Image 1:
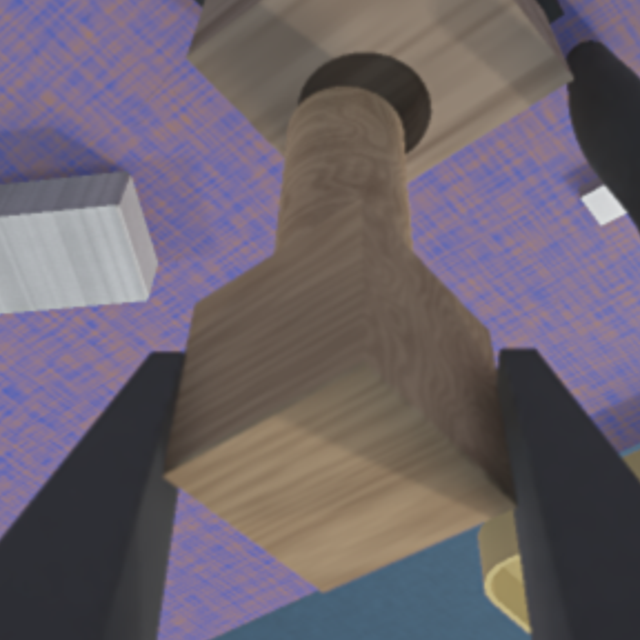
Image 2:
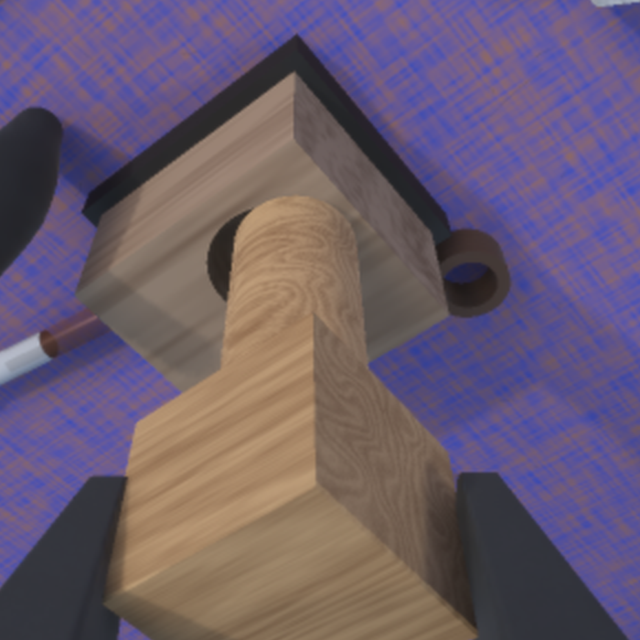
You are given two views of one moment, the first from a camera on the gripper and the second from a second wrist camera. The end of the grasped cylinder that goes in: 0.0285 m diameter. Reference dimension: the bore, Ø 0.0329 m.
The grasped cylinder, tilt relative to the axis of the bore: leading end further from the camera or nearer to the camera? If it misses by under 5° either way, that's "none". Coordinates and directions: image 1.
none
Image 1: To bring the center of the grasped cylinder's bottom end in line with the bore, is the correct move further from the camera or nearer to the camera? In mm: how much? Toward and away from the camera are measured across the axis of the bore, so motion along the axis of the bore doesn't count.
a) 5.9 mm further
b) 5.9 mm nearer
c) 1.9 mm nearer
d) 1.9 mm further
b
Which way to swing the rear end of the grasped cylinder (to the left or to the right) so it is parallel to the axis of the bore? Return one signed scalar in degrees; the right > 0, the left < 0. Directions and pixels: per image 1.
0
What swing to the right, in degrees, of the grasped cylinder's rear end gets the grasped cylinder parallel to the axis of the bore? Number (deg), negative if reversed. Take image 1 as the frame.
0
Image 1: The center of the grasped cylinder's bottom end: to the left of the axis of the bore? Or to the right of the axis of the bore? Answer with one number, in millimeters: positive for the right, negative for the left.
-4.8
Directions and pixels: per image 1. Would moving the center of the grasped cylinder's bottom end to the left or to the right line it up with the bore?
right
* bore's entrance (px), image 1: [364, 111]
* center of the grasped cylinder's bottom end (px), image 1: [344, 137]
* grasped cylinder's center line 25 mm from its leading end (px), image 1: [344, 198]
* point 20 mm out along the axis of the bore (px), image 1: [365, 157]
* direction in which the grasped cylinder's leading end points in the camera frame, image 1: [0.03, -0.53, 0.85]
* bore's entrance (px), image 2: [275, 265]
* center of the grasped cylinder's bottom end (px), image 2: [295, 249]
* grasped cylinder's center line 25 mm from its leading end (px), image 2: [294, 313]
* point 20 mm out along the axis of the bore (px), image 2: [273, 316]
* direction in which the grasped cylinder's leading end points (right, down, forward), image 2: [0.03, -0.52, 0.85]
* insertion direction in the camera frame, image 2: [0.03, -0.53, 0.85]
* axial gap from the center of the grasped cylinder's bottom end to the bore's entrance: 2.1 mm
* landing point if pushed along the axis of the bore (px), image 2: [295, 244]
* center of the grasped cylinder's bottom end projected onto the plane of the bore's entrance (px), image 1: [344, 132]
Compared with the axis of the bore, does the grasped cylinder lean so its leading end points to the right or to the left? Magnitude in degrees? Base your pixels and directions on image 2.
0°
